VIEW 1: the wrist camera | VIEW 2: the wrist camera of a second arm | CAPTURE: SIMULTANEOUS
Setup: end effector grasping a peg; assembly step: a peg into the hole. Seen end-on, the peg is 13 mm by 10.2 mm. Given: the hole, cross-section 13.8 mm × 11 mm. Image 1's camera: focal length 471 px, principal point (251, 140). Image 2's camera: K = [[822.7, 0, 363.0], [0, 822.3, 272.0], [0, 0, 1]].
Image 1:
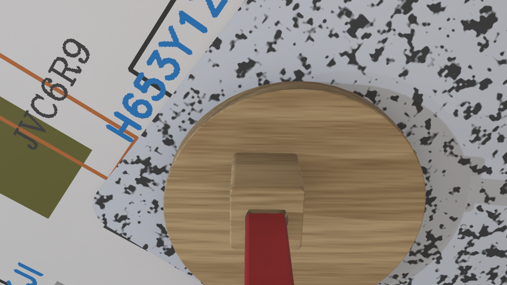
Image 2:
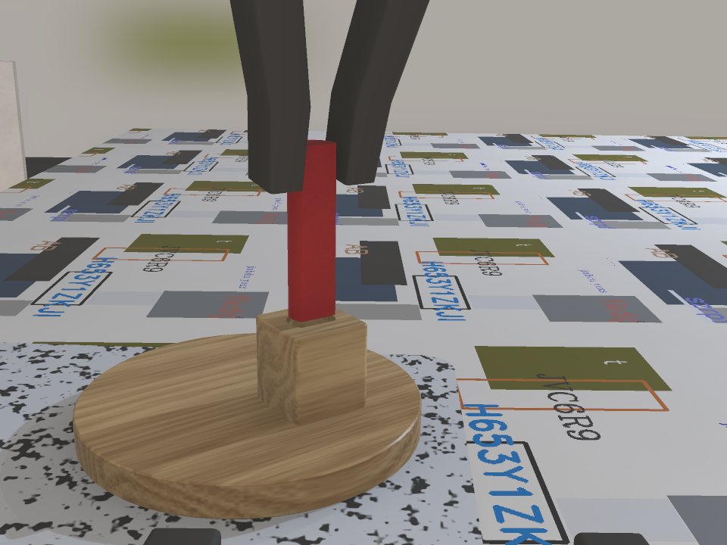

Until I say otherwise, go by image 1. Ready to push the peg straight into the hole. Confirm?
Yes. It's lined up and straight, so guide it straight in.
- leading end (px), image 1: (265, 223)
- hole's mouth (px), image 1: (266, 220)
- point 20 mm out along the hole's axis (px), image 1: (268, 261)
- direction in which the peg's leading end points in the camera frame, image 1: [0.00, -0.42, 0.91]
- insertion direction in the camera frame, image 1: [0.00, -0.42, 0.91]
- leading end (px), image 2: (311, 314)
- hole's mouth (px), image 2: (311, 319)
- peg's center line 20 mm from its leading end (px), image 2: (311, 244)
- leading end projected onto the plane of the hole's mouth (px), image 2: (311, 319)
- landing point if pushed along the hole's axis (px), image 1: (265, 220)
